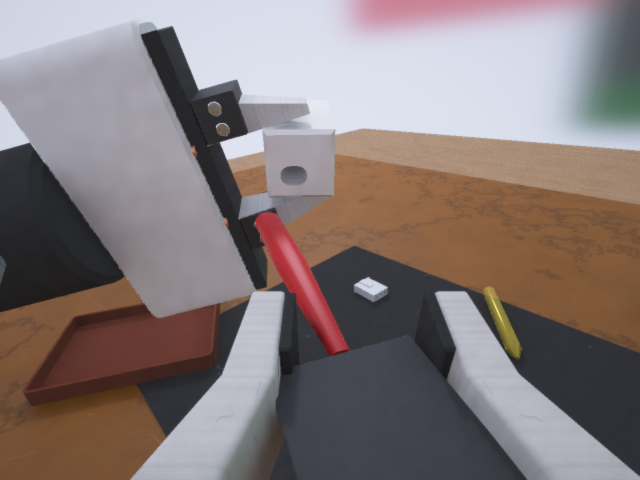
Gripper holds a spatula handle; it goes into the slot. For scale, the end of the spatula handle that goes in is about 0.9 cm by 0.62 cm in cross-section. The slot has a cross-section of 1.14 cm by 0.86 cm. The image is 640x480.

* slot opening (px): [293, 175]
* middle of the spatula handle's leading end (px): [265, 217]
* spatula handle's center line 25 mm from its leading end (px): [281, 246]
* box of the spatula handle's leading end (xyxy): [258, 212, 272, 222]
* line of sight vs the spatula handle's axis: 24.7°
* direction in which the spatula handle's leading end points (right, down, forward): [-0.33, -0.42, 0.84]
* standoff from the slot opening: 24 mm
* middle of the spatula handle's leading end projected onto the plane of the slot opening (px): [270, 189]
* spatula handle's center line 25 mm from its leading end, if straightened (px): [258, 256]
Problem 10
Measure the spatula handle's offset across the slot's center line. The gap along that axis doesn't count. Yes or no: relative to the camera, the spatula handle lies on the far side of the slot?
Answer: Yes
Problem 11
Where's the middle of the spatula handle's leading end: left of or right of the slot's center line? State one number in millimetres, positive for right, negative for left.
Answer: -9
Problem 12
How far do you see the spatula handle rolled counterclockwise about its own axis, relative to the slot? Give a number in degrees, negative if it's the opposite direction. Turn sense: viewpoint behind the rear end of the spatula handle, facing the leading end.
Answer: 0.0
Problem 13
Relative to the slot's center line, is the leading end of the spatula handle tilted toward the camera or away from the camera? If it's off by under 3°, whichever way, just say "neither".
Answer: away
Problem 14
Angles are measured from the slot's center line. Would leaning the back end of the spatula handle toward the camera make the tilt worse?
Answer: Yes
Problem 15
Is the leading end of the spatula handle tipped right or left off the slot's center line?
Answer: left
